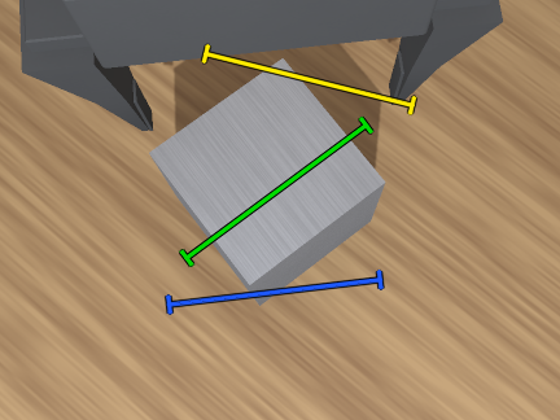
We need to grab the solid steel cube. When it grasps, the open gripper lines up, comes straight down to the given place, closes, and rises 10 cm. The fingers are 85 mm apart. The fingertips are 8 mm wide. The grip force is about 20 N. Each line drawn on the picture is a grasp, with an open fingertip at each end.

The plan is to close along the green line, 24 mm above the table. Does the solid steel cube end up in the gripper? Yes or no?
Yes
